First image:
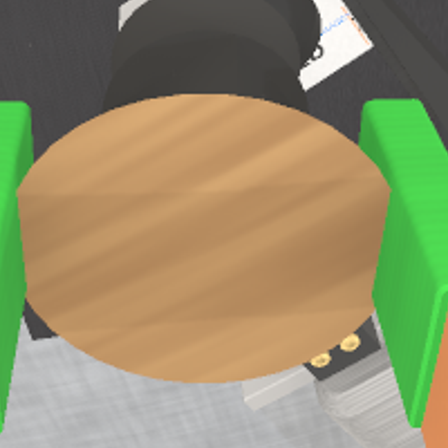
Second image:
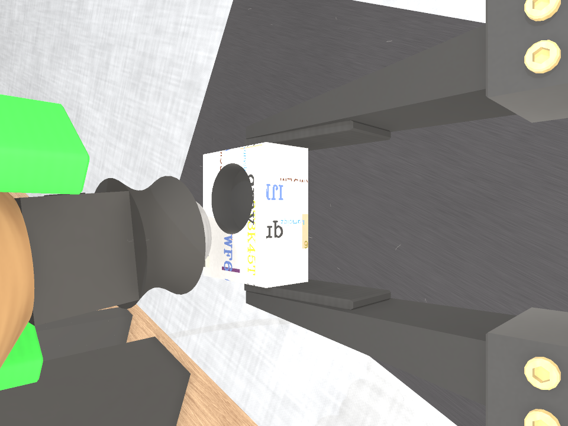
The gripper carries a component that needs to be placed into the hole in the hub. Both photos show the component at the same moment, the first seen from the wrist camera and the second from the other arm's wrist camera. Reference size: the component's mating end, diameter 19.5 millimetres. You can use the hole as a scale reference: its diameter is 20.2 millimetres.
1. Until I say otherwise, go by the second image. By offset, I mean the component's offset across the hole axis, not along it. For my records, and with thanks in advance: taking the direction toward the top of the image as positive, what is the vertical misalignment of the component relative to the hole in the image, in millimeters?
-10 mm
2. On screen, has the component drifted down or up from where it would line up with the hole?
Down
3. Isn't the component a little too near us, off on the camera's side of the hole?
No
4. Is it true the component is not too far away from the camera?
No
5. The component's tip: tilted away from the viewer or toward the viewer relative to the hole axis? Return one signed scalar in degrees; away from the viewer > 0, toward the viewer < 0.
3
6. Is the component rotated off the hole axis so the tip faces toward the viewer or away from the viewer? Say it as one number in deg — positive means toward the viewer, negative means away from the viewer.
-3
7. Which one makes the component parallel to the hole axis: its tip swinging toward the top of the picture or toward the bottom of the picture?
Down
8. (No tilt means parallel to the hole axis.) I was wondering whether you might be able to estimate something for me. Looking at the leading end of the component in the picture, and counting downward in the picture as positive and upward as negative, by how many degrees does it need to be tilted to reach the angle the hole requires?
+6°
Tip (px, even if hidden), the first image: (205, 47)
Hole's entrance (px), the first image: (268, 30)
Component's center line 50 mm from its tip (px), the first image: (204, 235)
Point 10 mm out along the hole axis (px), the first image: (274, 53)
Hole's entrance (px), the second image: (230, 198)
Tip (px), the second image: (192, 232)
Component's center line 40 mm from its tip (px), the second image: (37, 255)
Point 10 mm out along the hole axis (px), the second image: (200, 197)
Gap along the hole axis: 8 mm
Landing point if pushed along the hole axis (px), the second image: (216, 231)
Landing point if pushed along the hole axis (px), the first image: (203, 29)
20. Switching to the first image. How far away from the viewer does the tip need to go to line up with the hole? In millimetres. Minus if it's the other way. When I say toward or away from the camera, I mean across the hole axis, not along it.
3
